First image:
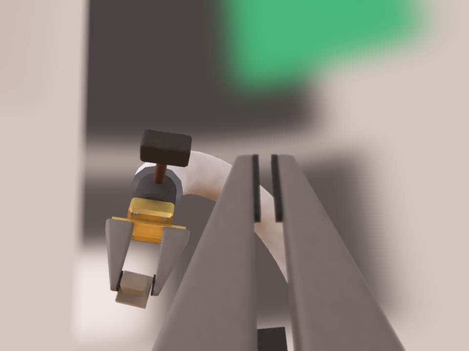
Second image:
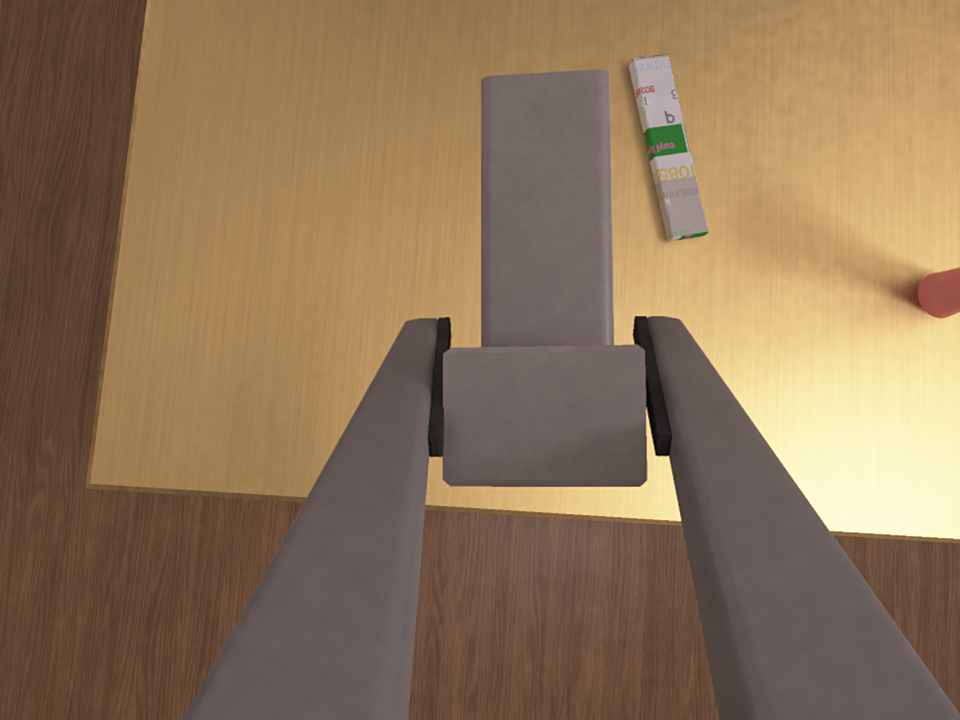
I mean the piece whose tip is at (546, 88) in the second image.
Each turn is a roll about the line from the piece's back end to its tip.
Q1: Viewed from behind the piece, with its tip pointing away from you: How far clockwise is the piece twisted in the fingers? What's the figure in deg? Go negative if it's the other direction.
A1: -6
